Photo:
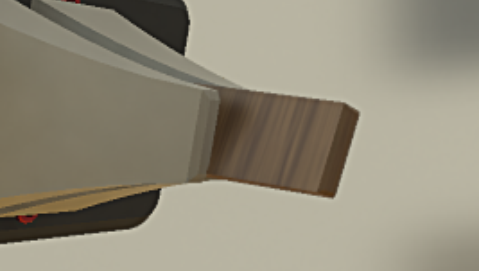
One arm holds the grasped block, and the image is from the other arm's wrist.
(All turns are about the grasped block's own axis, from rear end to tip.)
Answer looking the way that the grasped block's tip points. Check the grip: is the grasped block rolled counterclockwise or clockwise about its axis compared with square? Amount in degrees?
15 degrees counterclockwise
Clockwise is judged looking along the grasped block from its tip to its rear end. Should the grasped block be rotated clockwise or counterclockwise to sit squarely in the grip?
Counterclockwise
